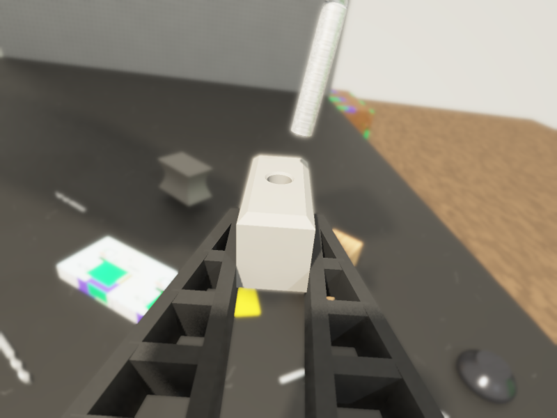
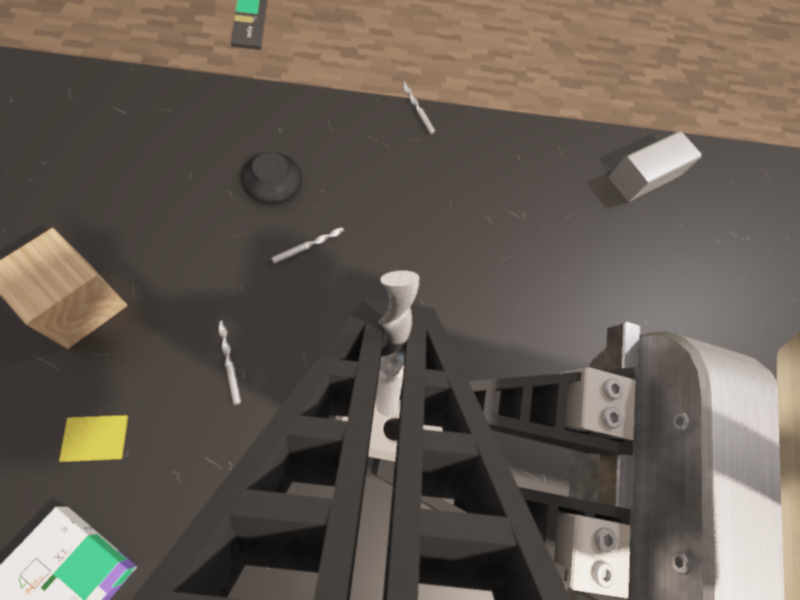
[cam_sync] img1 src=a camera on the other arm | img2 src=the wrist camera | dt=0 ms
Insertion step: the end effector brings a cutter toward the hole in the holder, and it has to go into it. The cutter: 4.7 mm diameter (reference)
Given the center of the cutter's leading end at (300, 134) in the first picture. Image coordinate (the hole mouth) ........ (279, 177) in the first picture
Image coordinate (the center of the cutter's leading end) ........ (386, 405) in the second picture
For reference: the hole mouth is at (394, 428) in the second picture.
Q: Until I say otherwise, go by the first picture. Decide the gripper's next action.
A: Tilt the cutter's back end 10° to the left and 5° nearer to the camera, pivoting on its leading end. Move the cutter 3.7 mm to the left and 3.5 mm nearer to the camera. Then push it straight in.
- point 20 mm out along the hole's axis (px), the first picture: (286, 80)
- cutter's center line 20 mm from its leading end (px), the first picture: (328, 31)
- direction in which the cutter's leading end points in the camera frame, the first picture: [-0.23, 0.87, 0.42]
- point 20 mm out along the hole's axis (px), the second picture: (404, 422)
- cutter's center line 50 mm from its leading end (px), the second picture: (398, 296)
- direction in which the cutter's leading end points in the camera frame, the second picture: [-0.06, 0.47, 0.88]
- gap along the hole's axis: 8.7 mm
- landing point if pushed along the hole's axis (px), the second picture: (383, 409)
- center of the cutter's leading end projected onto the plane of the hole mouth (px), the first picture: (297, 172)
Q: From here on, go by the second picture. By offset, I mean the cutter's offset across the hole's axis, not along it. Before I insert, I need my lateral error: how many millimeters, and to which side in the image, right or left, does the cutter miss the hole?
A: 2.6 mm, left
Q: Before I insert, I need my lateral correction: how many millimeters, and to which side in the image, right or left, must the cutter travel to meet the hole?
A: 2.6 mm, right
